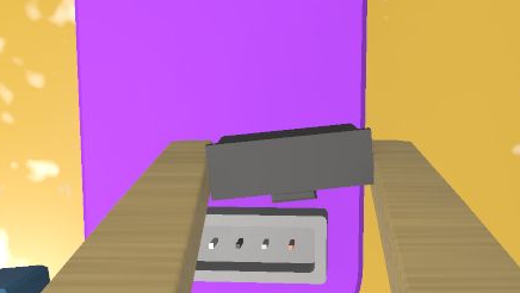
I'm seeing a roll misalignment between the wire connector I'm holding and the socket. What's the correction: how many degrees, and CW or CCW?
6° CW

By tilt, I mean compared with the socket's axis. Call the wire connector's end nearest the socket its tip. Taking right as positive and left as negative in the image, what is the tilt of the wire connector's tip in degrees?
-6°

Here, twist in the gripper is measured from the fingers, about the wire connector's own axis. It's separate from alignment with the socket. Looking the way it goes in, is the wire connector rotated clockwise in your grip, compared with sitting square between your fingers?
No

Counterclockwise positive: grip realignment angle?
-6°

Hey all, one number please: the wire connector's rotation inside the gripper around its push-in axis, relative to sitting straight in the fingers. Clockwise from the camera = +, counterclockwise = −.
-6°

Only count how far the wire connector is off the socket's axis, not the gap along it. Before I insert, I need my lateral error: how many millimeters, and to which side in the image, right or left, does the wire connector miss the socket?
6.4 mm, right

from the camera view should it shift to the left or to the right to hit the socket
to the left

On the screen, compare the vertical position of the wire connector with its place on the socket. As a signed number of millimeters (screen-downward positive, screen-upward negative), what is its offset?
-15.6 mm

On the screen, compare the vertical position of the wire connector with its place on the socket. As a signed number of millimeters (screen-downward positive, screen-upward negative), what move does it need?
+15.6 mm
